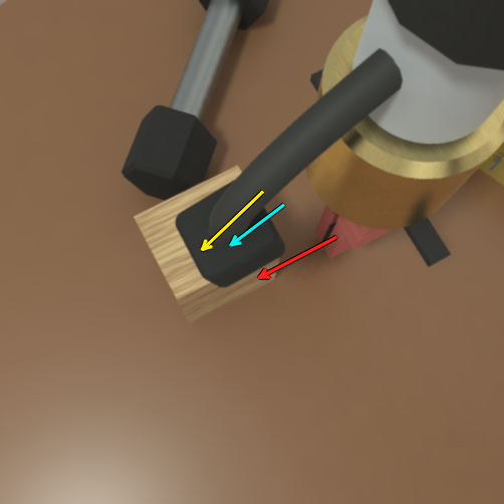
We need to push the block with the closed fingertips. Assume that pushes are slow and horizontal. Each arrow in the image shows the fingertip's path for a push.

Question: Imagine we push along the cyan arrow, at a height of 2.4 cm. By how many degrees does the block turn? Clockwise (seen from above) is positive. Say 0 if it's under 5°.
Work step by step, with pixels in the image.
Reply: The push goes from (283, 205) to (231, 244).
In the image, it goes mostly left.
The center of mass is at (211, 251). Projected to the push's height, it's at (212, 258).
The push's line passes through the center of mass.
Pushing left, through the center of mass, slides it with almost no turn.
Answer: 0
